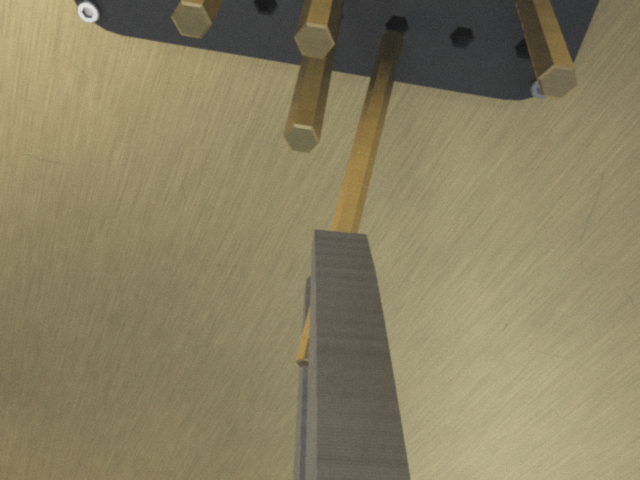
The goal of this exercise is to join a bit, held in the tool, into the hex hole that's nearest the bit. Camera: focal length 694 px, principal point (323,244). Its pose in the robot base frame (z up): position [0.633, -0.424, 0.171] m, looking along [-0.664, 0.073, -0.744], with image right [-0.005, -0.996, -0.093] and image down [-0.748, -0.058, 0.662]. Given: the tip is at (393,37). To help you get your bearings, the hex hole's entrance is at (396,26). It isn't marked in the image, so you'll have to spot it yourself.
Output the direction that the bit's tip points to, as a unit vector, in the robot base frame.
[0.28, -0.14, -0.95]

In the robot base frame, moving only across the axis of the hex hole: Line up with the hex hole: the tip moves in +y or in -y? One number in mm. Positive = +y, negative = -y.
-0.8

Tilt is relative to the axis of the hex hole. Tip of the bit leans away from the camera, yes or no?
No

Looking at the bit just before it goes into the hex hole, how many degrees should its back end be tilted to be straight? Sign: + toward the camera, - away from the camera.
+16°

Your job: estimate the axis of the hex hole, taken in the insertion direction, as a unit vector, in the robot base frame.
[0.00, 0.00, -1.00]

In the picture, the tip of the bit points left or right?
right

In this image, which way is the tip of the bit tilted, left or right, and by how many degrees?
Right, 8 degrees

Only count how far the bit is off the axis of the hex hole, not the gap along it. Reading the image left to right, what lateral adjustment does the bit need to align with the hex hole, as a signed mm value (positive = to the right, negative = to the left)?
+0.8 mm

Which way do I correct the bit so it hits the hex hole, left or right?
right

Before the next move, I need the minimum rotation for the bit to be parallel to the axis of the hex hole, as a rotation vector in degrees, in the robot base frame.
[8, 17, 0]
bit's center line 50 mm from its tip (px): (350,206)
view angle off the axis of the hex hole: 24°
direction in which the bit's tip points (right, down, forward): [0.22, -0.83, 0.51]
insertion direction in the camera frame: [0.09, -0.66, 0.74]
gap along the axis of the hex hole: 6.2 mm
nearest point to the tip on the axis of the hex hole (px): (396,37)
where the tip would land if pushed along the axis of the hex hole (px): (393,26)
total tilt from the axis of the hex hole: 18°
